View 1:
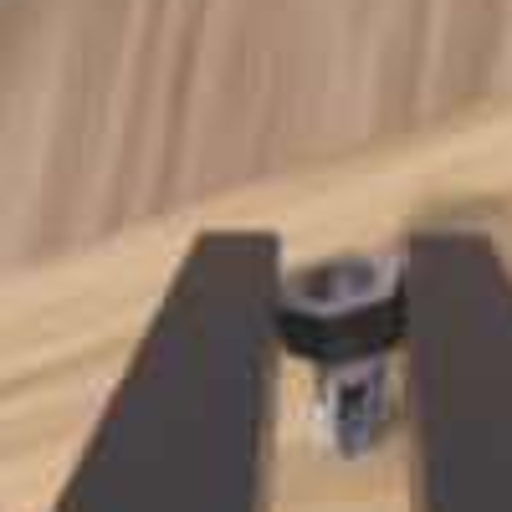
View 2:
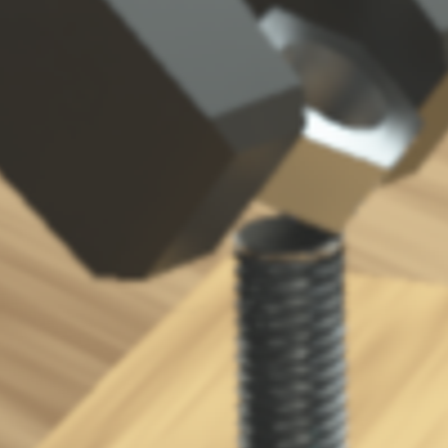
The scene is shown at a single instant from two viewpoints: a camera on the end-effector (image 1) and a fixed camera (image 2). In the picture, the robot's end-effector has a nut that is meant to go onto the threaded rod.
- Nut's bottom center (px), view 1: (349, 336)
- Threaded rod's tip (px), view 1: (349, 351)
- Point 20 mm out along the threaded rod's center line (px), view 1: (352, 231)
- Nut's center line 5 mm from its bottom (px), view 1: (338, 282)
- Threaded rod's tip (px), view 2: (289, 232)
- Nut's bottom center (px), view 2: (280, 157)
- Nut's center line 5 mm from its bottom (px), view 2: (330, 88)
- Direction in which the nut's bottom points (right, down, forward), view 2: [-0.46, 0.68, 0.57]
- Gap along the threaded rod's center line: 4.0 mm
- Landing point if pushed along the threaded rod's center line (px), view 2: (281, 229)
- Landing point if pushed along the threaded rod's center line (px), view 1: (349, 358)
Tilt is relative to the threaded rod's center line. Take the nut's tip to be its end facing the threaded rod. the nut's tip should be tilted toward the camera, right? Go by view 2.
yes
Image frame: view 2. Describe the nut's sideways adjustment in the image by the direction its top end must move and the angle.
Left, 31°
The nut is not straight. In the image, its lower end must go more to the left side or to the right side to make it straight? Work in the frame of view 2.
right
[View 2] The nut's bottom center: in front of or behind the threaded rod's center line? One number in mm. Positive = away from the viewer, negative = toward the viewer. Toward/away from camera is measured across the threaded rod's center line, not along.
+0.5
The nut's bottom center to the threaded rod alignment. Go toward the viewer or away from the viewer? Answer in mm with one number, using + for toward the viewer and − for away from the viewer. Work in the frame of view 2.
+0.5
